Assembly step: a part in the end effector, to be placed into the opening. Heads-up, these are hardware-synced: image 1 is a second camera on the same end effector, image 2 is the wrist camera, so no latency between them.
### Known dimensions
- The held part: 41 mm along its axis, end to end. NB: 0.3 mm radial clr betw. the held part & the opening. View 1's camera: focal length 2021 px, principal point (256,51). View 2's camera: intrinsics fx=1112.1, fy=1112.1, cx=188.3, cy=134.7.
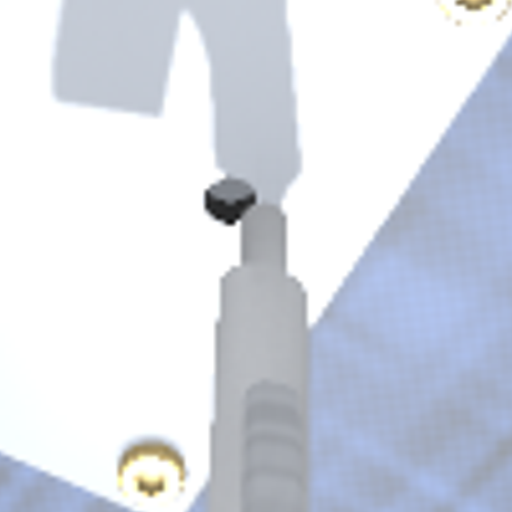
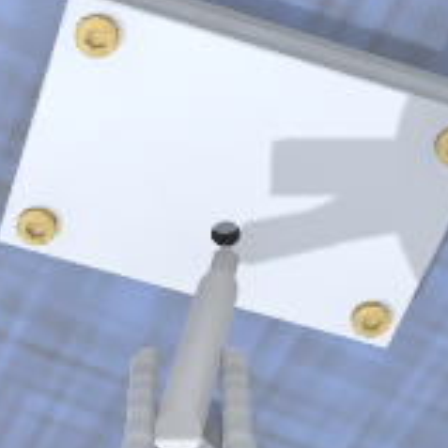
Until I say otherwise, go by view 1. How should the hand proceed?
Tilt the part's rear end 10.6° towards the camera, pivoting on its tip. Shift the part 3.1 mm left and 0.5 mm towards the camera. Then push it straight in.
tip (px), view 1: (265,220)
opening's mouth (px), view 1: (229,201)
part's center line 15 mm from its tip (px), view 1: (262,342)
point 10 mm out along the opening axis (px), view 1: (228,261)
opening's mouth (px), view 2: (225,234)
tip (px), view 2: (226,258)
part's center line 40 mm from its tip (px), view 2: (178,426)
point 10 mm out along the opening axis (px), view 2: (227,267)
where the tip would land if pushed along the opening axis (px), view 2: (225,250)
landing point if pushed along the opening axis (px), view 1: (265,206)

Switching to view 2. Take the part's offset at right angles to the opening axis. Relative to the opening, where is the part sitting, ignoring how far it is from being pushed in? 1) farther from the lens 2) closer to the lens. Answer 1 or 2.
1
